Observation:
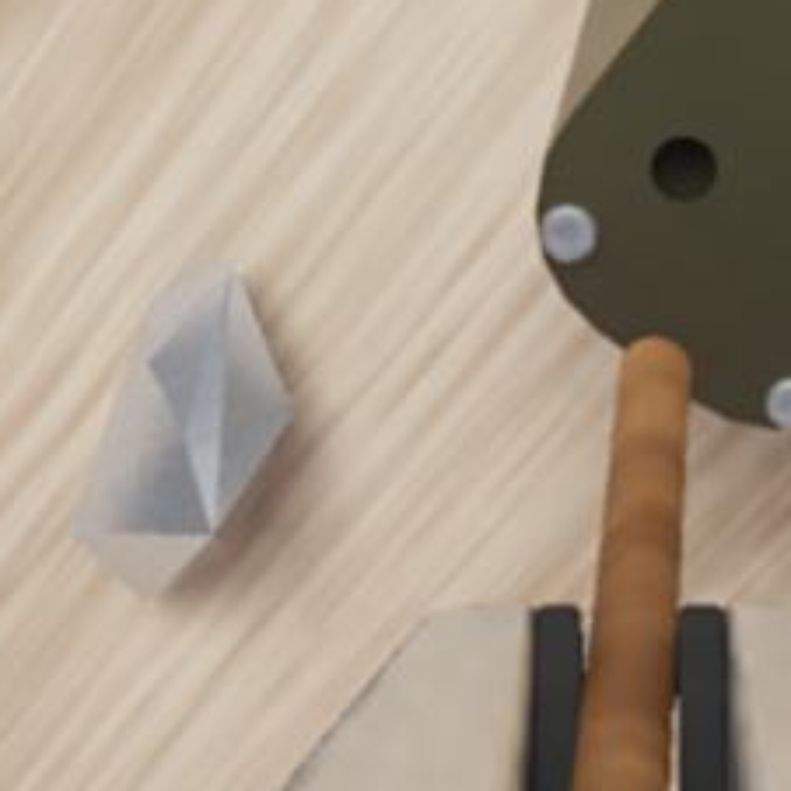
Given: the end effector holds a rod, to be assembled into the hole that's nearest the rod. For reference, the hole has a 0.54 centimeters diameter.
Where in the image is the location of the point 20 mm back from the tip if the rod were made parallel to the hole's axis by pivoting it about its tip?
(635, 521)
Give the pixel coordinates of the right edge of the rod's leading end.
(690, 375)
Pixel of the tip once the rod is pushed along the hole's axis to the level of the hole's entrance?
(682, 156)
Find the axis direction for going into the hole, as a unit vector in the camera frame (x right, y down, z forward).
[0.06, -0.56, 0.82]
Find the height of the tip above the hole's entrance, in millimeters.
40.3
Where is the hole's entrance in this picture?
(683, 169)
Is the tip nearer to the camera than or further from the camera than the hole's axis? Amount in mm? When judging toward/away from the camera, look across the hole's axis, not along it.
1.0 mm nearer
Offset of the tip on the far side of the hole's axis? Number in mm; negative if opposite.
-1.0
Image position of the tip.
(654, 371)
